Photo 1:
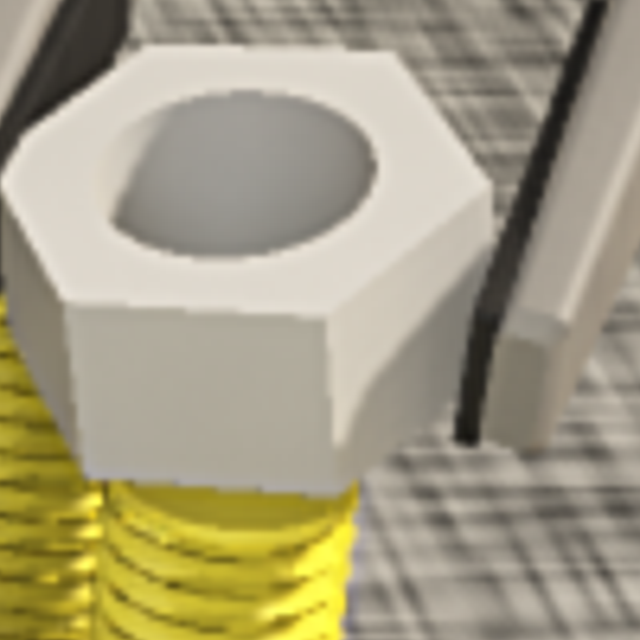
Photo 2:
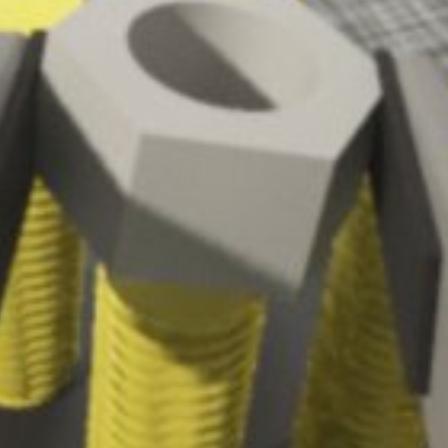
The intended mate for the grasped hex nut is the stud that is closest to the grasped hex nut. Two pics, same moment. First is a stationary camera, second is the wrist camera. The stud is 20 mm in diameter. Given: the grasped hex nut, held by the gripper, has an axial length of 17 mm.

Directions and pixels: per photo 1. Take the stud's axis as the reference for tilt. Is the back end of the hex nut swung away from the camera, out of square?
No
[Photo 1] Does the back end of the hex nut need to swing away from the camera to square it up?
Yes
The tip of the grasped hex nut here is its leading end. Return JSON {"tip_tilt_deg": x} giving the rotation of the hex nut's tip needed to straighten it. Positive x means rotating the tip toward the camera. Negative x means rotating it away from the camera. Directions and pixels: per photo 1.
{"tip_tilt_deg": 12}
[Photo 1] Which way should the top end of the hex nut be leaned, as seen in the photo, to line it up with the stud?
Right
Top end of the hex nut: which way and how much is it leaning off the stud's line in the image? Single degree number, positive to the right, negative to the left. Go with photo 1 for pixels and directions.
-9°
